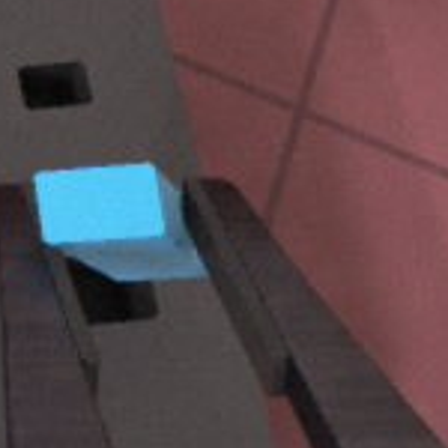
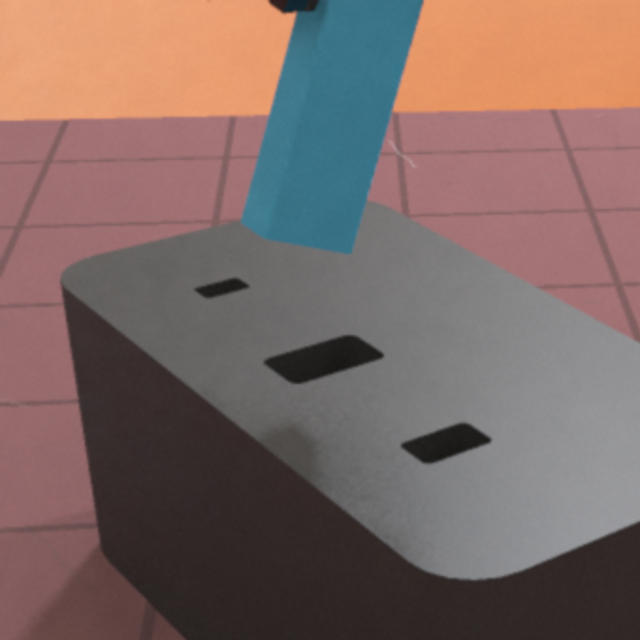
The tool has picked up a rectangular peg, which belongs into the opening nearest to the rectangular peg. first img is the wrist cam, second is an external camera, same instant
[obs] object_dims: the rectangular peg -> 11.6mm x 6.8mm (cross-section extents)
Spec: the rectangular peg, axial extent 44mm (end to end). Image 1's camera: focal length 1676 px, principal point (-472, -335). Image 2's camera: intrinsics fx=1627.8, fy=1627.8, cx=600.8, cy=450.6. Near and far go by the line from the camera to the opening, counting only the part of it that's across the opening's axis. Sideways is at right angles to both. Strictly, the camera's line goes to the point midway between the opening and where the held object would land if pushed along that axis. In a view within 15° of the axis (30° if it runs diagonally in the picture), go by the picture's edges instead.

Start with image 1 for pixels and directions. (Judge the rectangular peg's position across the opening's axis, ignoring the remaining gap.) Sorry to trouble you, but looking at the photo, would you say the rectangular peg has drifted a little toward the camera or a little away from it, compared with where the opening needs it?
away

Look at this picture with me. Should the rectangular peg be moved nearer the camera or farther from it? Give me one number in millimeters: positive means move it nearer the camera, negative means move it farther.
+4 mm

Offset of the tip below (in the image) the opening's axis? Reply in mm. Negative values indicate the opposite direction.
-1

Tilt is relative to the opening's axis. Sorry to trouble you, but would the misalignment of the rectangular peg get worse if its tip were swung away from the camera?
Yes

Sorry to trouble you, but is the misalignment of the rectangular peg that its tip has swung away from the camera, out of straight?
Yes

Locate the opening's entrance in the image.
(100, 288)

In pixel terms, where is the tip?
(160, 248)

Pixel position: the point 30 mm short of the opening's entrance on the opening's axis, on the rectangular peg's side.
(159, 255)

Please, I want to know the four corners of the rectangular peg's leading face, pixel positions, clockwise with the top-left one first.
(105, 222), (205, 215), (216, 275), (115, 281)

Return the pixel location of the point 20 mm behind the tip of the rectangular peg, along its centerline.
(135, 230)

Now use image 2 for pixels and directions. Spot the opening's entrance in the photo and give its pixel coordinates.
(324, 358)

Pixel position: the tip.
(296, 238)

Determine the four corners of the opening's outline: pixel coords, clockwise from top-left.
(259, 360), (352, 332), (388, 356), (294, 386)

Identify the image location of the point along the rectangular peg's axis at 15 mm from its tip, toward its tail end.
(331, 112)

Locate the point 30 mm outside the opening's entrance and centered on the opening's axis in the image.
(308, 121)

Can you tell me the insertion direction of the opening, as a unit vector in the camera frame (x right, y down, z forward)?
[-0.02, 0.87, 0.49]

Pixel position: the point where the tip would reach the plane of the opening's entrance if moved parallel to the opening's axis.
(306, 373)

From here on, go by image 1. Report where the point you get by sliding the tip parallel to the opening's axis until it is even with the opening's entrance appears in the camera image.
(126, 268)

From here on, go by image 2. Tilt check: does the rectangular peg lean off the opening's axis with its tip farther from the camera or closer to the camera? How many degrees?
10.8 degrees closer

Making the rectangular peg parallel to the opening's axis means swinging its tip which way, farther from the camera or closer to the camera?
farther

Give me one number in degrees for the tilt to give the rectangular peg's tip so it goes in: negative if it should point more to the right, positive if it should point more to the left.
-19.0°

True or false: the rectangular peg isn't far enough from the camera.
True
